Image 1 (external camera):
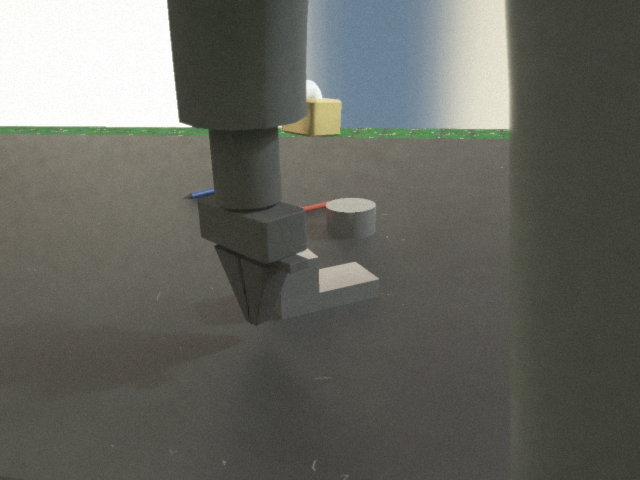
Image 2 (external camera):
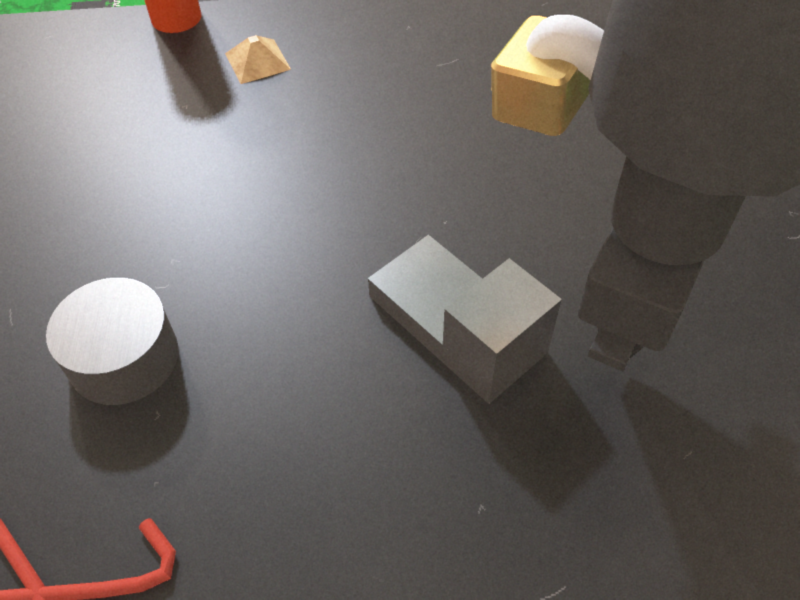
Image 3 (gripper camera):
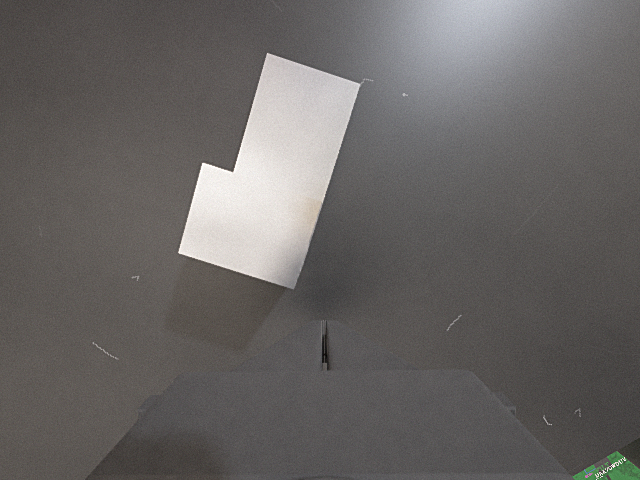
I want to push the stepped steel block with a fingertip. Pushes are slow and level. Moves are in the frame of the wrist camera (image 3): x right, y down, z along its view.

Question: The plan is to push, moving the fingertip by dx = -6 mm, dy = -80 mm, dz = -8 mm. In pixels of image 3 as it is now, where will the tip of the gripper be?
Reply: (310, 149)

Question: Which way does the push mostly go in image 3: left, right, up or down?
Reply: up

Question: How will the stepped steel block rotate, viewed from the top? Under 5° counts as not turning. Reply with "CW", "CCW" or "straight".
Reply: CCW
